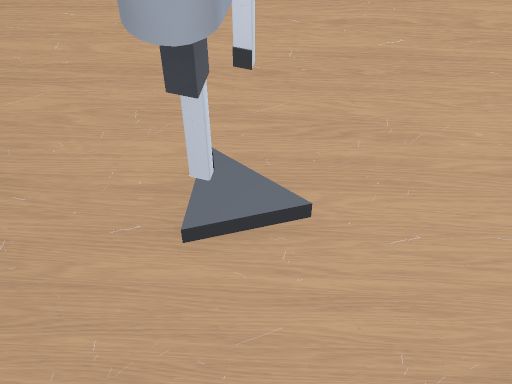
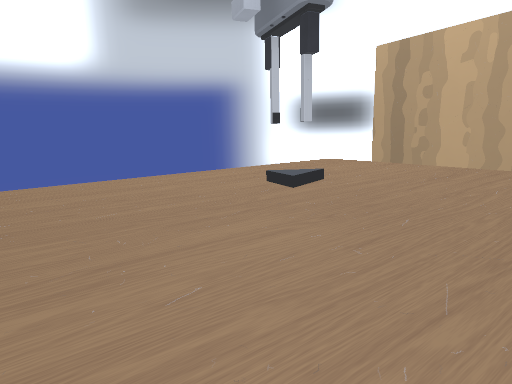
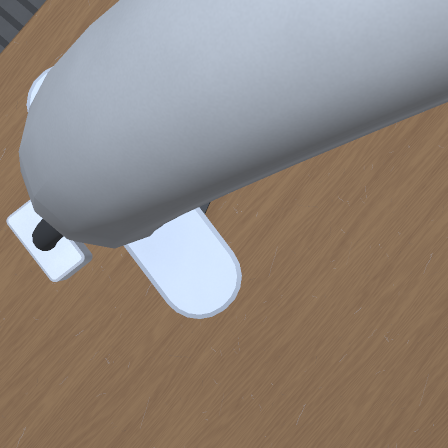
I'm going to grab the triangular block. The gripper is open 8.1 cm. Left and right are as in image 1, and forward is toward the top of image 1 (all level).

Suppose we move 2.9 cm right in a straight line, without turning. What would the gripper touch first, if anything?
Nothing
